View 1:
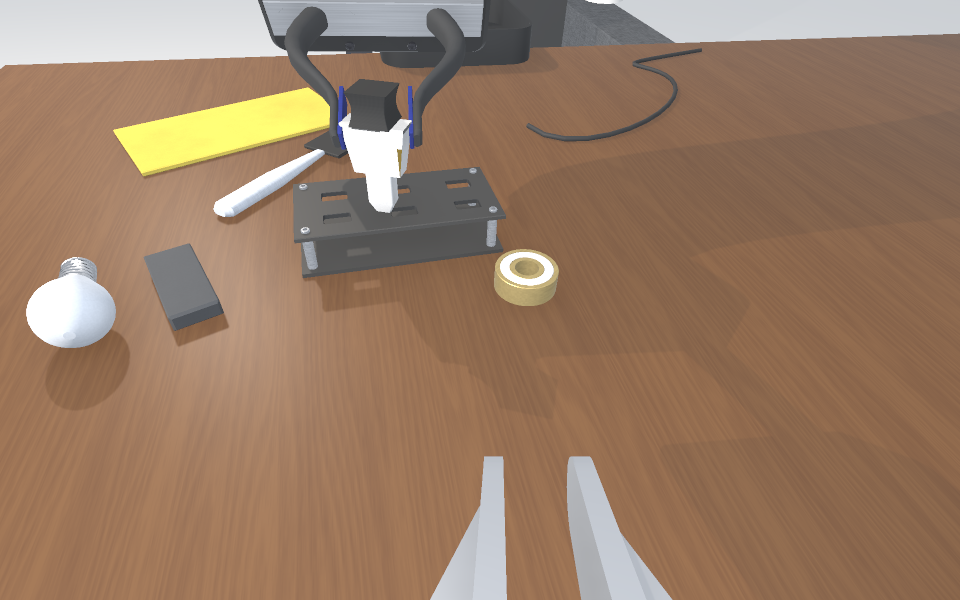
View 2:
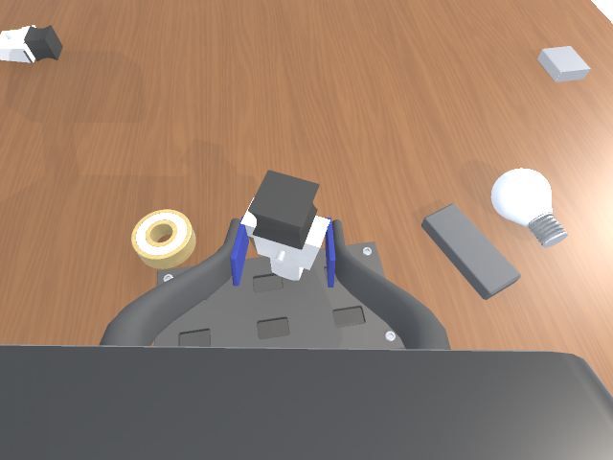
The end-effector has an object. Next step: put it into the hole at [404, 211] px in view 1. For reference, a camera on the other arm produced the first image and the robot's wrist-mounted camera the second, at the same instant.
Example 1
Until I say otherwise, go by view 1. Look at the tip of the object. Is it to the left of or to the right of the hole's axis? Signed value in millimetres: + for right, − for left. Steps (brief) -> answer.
Lower end at [384, 209], hole at [404, 211]
Gap along the axis ≈ 2.8 mm
Pushed straight in, it lands at [385, 214]
Its miss has a component of 19.2 px left
Scale that way ≈ 1.97 px/mm
Offset = 19.2 / 1.97 = 9.7 mm
So: -9.7
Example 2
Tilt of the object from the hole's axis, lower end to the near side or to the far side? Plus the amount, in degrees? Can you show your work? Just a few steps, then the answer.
Lower end at [384, 209]
50 mm back along its center line: [374, 112]
If it were straight, that would be at [375, 113]
The difference has a component of 1.1 px to the far side
At about 0.92 px/mm, that's 1.1 / 0.92 = 1.2 mm
Its upper end leans asin(1.2 / 50) = 1° that way, so its lower end points to the near side
So: 1° to the near side
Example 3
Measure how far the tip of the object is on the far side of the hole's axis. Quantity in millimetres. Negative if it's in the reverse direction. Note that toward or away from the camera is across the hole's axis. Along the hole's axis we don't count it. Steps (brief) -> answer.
View 1: lower end at [384, 209], hole at [404, 211]
View 2: lower end at [288, 274], hole at [267, 282]
Let g be the gap along the axis, d the offset away from view 1's camera, and s the offset to the right in view 1
s ≈ -9.7 mm
In view 1 it looks 1.0 mm out along the axis: 0.84 g + 0.54 d + 0.01 s = 1.0
In view 2 it looks 1.9 mm out along the axis: 0.43 g - 0.89 d + 0.14 s = 1.9
Solving: g = 2.8 mm, d = -2.3 mm
So: -2.3
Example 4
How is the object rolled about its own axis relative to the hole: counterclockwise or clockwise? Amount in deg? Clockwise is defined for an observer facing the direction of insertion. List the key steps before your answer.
Across its lower end, its midline runs from [378, 208] to [391, 210]
Matched to the hole, that would run from [377, 210] to [391, 208]
So it's rolled about 28° clockwise
So: 28° clockwise
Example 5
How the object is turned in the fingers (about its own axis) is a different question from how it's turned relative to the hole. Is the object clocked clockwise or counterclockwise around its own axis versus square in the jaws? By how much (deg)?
18° clockwise
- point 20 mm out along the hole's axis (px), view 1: [401, 176]
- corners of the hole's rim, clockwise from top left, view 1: [390, 208], [415, 205], [418, 213], [392, 216]
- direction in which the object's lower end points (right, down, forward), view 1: [-0.02, 0.76, 0.65]
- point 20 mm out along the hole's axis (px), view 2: [264, 262]
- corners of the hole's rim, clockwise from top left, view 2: [252, 276], [280, 272], [283, 288], [254, 292]
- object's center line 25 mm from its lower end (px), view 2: [287, 248]
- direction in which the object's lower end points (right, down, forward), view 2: [-0.02, 0.52, 0.86]
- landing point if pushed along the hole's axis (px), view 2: [288, 276]
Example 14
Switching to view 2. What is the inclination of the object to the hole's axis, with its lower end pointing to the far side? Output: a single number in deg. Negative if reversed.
+1
